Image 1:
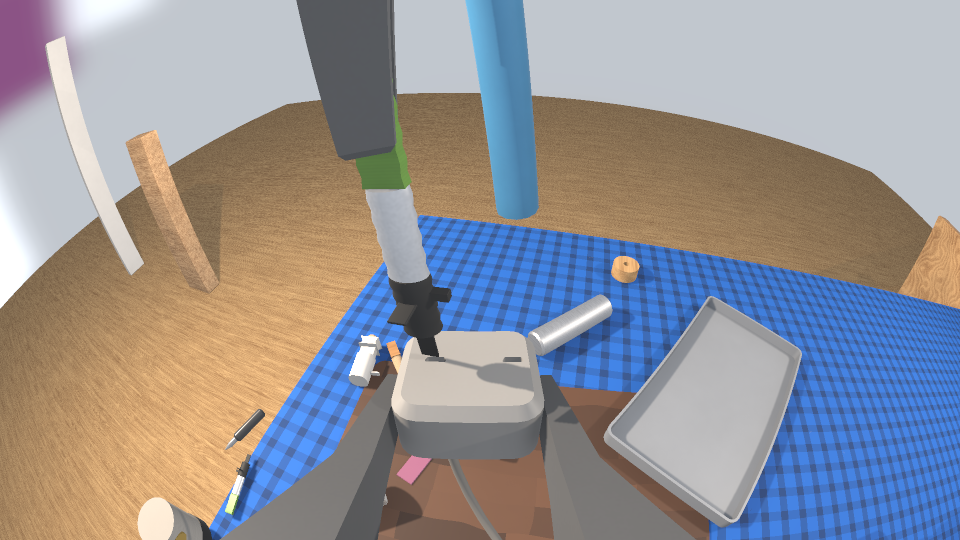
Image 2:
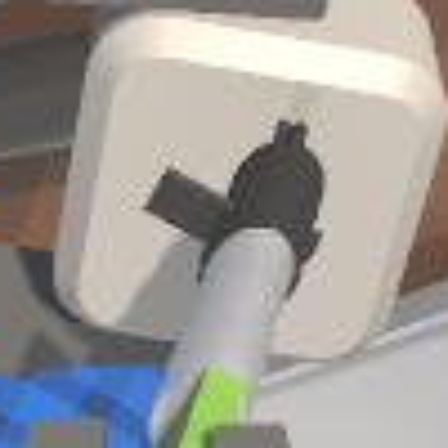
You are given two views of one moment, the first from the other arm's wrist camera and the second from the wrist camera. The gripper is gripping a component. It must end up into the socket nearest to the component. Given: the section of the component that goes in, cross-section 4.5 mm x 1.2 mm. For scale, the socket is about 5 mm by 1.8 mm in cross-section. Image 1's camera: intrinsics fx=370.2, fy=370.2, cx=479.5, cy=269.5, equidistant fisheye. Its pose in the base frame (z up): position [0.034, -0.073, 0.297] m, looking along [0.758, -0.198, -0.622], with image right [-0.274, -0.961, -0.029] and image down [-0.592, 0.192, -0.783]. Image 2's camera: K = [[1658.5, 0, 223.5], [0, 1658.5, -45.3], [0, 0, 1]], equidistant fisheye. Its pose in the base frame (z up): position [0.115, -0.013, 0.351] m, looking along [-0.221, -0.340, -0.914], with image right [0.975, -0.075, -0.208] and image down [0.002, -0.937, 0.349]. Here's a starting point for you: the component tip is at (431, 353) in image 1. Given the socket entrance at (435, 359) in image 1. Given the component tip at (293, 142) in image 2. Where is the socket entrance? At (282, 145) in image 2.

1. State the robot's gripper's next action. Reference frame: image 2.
Tilt the component's back end 9 degrees right and 8 degrees away from the camera, pivoting on its leading end. Turn it 16 degrees counterclockwise, as seen from its back end. Move the component 0.9 mm left and 0.9 mm away from the camera. Then push it straight in.
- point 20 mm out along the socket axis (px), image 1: (429, 285)
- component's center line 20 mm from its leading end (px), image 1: (412, 289)
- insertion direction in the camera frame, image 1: [0.00, 0.90, 0.45]
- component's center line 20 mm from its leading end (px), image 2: (255, 251)
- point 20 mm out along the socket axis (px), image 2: (287, 285)
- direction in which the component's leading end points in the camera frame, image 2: [0.17, -0.29, 0.94]
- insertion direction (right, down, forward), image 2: [0.01, -0.42, 0.91]
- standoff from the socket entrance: 1.1 mm
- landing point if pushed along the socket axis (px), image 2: (292, 136)
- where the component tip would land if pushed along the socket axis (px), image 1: (431, 357)
